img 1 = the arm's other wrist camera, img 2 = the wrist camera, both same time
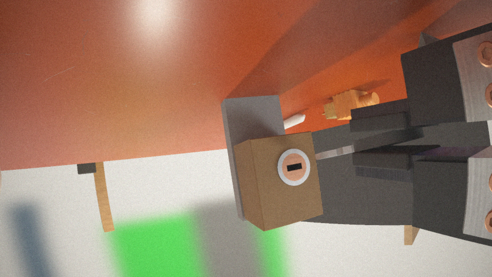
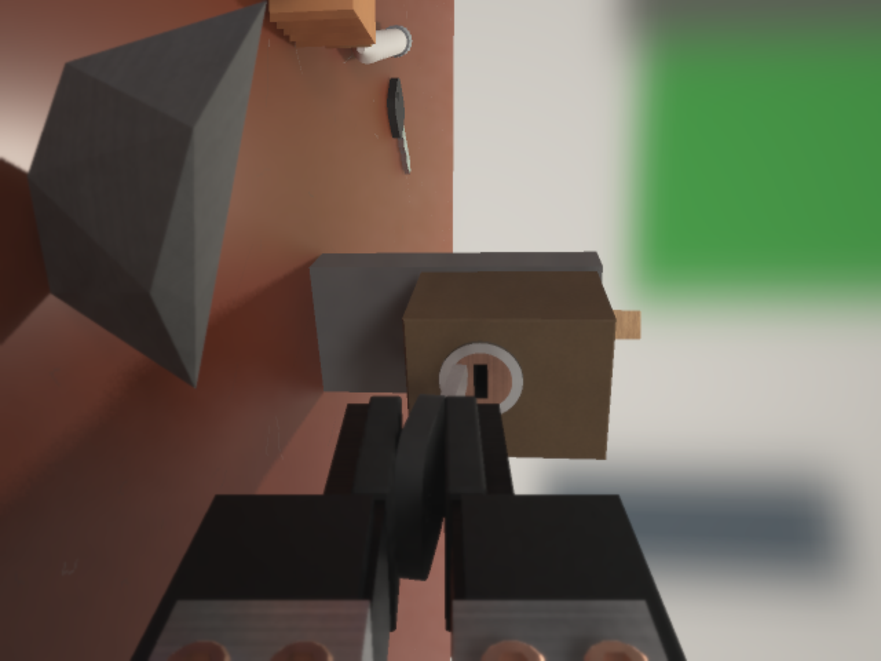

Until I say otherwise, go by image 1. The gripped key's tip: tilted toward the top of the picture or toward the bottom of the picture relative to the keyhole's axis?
Down
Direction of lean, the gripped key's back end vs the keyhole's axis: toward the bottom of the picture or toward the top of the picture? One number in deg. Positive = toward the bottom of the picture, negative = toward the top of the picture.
-4
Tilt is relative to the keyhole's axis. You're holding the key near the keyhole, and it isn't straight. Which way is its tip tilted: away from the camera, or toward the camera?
toward
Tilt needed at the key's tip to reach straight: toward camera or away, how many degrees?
Away, 5°
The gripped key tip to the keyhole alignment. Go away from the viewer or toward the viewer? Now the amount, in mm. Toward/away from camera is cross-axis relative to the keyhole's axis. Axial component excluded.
Toward, 6.6 mm
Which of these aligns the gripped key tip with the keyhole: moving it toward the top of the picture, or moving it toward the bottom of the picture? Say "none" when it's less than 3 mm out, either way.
Down
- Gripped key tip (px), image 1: x=317, y=156
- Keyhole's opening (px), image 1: x=294, y=167
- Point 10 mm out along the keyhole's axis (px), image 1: x=304, y=166
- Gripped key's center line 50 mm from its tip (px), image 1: x=407, y=134
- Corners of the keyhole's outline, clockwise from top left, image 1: x=286, y=165, x=301, y=162, x=302, y=168, x=287, y=171
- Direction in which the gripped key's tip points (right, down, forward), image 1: [-0.36, 0.20, 0.91]
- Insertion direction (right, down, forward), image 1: [-0.28, 0.13, 0.95]
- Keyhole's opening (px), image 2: x=480, y=381
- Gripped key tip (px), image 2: x=461, y=378
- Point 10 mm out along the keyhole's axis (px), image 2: x=478, y=403
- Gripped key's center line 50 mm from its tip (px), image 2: x=412, y=513
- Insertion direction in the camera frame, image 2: [0.10, -0.39, 0.92]
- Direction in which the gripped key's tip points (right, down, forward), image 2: [0.16, -0.29, 0.94]
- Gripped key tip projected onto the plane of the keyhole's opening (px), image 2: x=464, y=353
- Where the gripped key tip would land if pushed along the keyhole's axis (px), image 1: x=304, y=158
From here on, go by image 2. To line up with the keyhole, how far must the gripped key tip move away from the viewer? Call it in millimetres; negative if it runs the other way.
6.5
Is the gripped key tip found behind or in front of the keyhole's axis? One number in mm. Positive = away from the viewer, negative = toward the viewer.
-6.5
